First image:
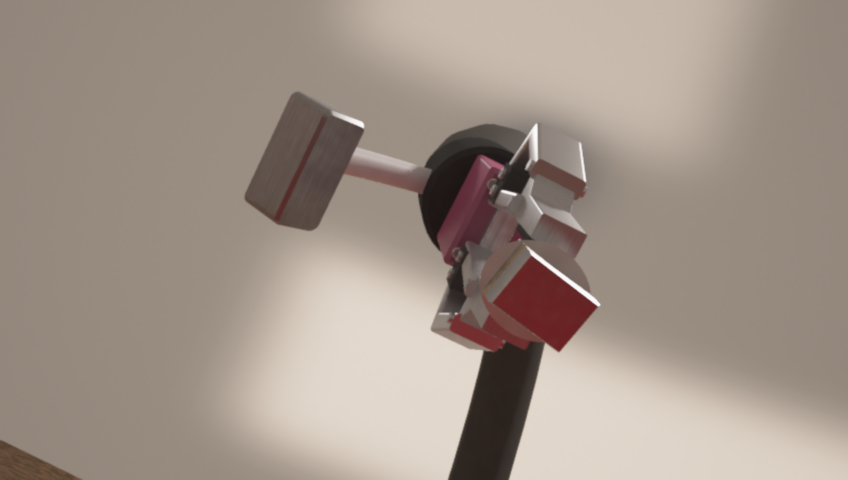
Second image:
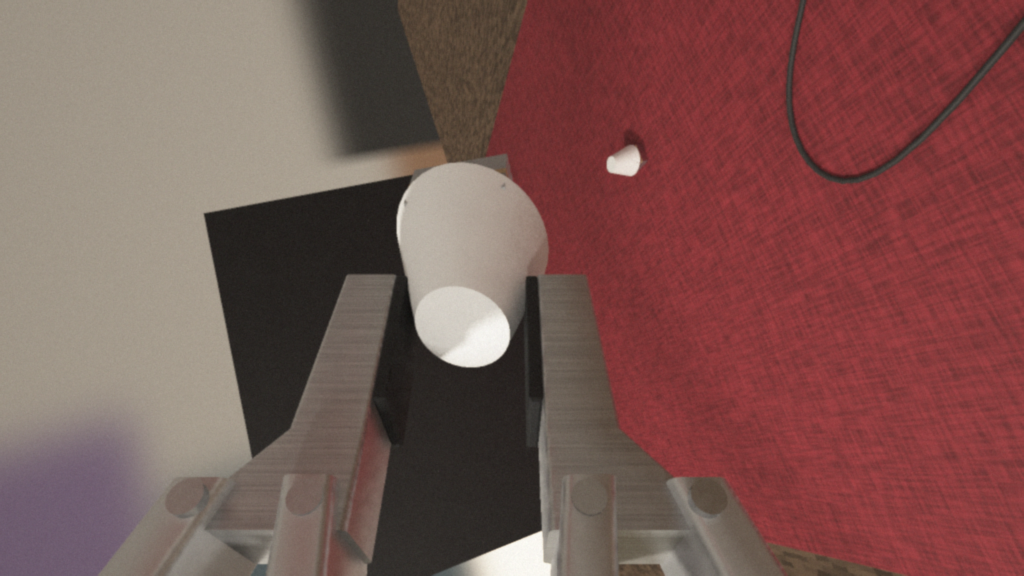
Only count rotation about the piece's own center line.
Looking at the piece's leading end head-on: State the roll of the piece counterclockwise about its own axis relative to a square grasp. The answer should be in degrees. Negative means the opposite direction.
-12
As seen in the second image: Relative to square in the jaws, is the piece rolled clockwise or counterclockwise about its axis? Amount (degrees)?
Counterclockwise, 12°
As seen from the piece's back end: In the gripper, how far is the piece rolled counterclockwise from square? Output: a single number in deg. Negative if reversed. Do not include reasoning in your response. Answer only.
+12
